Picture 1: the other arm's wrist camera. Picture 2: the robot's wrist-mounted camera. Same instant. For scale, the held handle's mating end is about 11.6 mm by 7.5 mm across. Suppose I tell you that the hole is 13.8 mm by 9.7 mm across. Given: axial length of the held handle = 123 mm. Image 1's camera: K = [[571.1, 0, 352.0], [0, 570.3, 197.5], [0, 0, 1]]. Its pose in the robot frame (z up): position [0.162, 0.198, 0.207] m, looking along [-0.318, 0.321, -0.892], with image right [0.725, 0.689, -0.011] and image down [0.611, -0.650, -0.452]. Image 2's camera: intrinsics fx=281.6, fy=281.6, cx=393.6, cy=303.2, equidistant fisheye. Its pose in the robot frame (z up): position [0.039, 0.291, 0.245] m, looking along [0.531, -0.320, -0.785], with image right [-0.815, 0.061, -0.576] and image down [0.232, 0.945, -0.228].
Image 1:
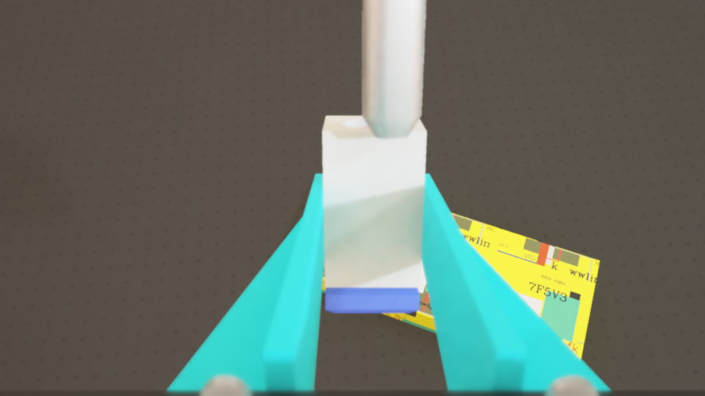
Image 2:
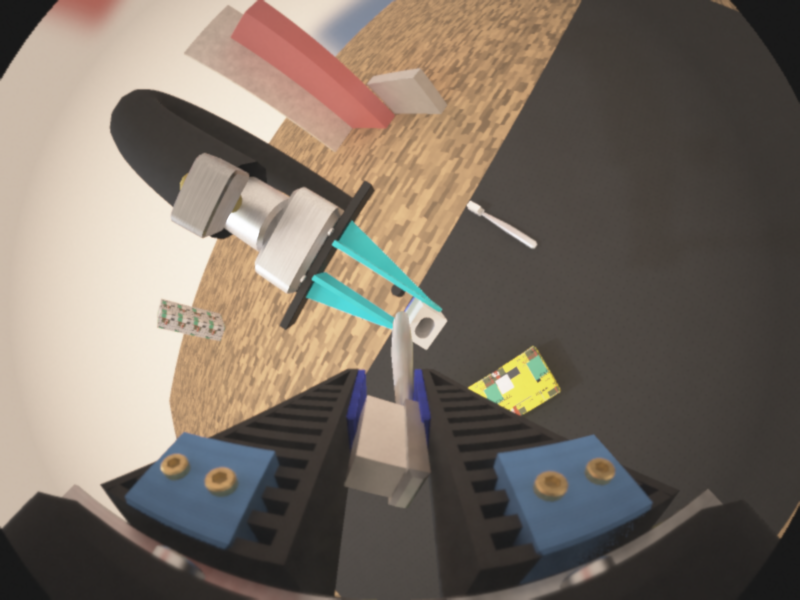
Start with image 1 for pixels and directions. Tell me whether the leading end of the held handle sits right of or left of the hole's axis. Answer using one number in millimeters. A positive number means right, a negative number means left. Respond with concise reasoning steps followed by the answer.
Leading end at (391, 135), hole at (373, 123)
Gap along the axis ≈ 0.5 mm
Pushed straight in, it lands at (391, 138)
Its miss has a component of 18.2 px right
Scale that way ≈ 4.8 px/mm
Offset = 18.2 / 4.8 = 3.8 mm
=> 3.8

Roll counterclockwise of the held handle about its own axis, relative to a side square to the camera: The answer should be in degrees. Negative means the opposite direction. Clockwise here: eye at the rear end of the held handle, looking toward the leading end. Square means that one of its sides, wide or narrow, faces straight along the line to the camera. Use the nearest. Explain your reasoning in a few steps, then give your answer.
Across its leading end, its midline runs from (374, 136) to (408, 134)
Square to the camera, that would run from (373, 135) to (409, 136)
So it's rolled about 18° counterclockwise
=> 18

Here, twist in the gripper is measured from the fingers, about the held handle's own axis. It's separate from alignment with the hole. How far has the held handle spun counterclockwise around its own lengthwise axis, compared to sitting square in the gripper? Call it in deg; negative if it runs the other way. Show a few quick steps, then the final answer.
Across its leading end, its midline runs from (374, 136) to (408, 134)
Square in the fingers, that would run from (376, 138) to (405, 133)
So it's rolled about 19° clockwise
=> -19

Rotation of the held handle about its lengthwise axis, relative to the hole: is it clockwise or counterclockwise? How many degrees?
counterclockwise, 14°

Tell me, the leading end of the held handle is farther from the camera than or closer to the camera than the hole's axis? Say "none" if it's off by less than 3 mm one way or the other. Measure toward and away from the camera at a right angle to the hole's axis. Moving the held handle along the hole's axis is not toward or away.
closer

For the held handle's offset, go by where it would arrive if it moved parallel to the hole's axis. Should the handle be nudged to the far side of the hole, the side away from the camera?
Yes
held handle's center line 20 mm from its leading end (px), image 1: (393, 29)
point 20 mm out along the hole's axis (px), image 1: (374, 28)
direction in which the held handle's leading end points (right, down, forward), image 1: [0.00, 0.94, 0.34]
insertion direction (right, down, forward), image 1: [0.00, 0.95, 0.32]
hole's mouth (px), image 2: (424, 328)
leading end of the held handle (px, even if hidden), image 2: (400, 319)
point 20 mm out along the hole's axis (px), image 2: (429, 339)
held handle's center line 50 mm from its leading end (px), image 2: (402, 350)
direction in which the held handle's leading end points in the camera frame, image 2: [0.01, -0.20, 0.98]
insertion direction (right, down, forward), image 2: [-0.01, -0.21, 0.98]
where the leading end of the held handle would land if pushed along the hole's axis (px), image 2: (400, 318)

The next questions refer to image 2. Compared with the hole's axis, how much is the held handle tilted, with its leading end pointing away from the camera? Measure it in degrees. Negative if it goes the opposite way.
1

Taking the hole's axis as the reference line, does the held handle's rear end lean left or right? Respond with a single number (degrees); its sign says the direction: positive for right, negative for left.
-1

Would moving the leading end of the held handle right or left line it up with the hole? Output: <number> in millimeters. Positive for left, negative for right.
-12.3

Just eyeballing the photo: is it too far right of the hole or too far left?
It's too far left.

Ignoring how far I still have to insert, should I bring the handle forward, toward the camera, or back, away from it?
I should bring it back.

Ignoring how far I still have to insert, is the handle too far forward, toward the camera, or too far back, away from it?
It's too far forward.
